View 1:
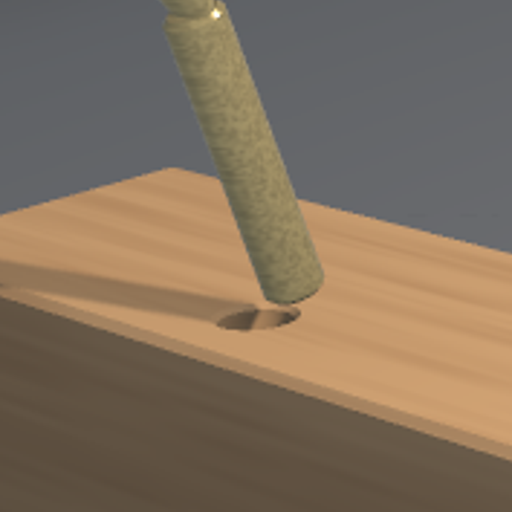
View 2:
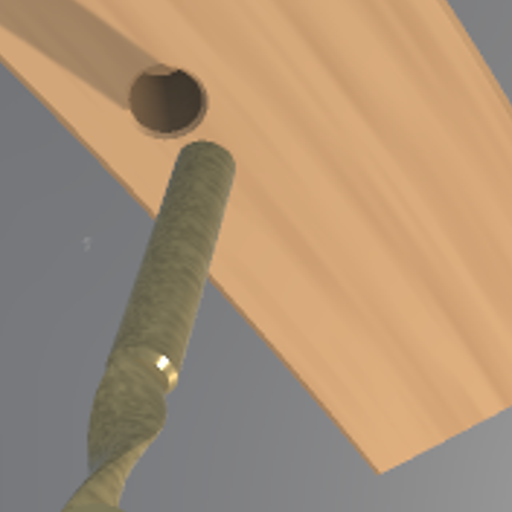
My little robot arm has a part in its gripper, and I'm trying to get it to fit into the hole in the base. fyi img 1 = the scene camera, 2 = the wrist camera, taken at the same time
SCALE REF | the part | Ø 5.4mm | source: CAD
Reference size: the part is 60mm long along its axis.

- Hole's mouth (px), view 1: (256, 316)
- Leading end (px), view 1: (296, 290)
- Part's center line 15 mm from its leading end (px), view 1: (238, 136)
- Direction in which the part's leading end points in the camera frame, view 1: [0.31, 0.87, 0.38]
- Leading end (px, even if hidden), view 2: (207, 161)
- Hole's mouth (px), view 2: (165, 102)
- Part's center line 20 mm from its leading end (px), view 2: (160, 313)
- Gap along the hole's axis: 3.3 mm
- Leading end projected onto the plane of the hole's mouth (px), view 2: (204, 145)
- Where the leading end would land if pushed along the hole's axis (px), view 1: (299, 329)
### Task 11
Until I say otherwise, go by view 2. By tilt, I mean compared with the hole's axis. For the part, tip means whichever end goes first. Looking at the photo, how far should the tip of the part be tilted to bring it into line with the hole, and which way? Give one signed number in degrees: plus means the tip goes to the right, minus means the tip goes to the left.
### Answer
-16°
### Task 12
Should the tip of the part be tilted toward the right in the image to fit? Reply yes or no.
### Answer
no
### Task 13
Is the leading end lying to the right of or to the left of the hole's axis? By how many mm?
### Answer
2.9 mm right
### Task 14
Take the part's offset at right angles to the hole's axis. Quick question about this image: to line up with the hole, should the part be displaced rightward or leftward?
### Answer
It should be displaced leftward.
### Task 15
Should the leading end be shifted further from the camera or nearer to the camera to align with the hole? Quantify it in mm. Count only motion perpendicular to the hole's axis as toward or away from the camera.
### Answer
4.9 mm nearer
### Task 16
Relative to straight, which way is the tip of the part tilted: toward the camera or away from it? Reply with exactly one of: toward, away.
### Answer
toward
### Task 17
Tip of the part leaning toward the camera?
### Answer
Yes
